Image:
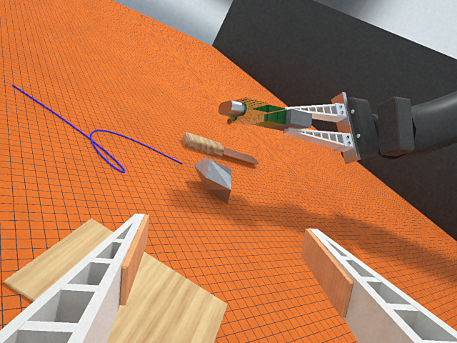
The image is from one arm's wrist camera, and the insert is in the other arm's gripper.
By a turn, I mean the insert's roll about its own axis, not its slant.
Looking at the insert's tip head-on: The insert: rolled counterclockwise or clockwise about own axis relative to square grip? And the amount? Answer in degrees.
17° clockwise
